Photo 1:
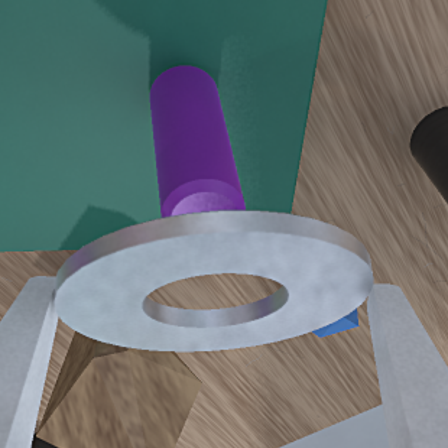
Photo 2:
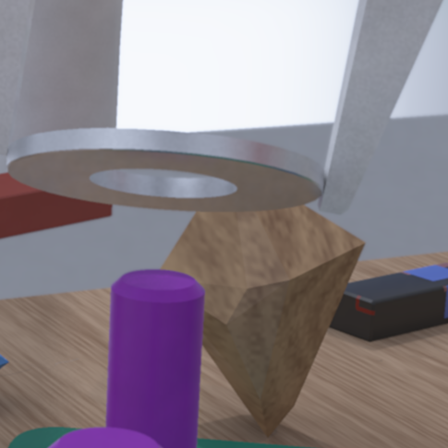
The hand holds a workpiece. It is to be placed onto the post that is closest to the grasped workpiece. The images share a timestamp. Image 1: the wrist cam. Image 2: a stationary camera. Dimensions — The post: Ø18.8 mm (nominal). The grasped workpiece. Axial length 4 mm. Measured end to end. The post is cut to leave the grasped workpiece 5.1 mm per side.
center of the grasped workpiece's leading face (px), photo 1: (214, 283)

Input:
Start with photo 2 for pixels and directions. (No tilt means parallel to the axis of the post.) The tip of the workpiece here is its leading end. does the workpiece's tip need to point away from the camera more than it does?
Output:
yes

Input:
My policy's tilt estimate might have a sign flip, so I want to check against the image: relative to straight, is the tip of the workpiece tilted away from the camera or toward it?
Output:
The tip is tilted toward the camera.
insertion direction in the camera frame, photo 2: [-0.02, 0.97, 0.25]
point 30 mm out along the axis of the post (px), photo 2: (164, 131)
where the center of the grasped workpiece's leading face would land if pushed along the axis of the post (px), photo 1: (204, 222)
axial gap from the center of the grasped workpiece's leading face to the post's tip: 19.3 mm
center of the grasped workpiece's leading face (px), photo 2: (162, 183)
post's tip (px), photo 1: (204, 219)

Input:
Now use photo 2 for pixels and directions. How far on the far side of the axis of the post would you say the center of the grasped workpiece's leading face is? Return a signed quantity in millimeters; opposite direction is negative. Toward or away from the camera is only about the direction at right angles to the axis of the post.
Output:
1.1

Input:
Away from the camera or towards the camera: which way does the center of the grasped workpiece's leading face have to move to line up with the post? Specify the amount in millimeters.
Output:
1.1 mm towards

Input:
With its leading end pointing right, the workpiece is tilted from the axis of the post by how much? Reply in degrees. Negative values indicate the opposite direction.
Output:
-2

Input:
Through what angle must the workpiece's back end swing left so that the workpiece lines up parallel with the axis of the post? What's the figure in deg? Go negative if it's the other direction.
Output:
2
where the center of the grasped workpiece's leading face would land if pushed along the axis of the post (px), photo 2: (158, 277)
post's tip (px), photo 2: (158, 279)

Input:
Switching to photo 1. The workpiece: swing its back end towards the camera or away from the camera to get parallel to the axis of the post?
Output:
towards

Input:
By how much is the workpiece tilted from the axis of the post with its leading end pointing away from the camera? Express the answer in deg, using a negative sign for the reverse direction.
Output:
-23
